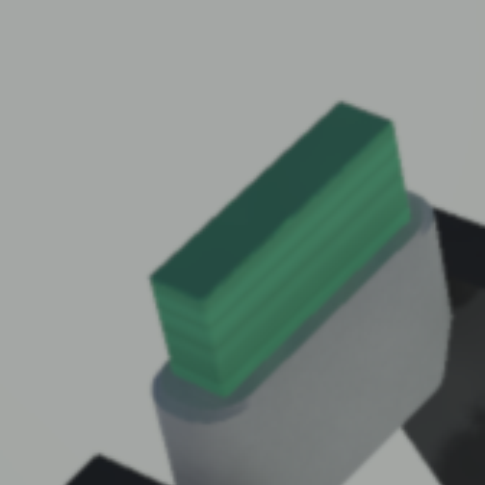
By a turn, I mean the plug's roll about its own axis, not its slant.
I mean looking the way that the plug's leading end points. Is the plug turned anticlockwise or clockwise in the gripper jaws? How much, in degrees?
2 deg anticlockwise
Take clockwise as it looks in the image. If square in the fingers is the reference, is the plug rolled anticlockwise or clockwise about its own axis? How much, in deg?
2 deg clockwise
